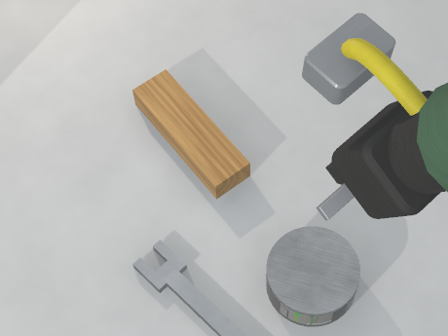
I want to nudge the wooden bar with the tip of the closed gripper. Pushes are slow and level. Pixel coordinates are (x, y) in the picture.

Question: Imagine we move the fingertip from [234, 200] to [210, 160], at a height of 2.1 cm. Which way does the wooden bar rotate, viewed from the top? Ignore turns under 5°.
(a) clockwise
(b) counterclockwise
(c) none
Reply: c
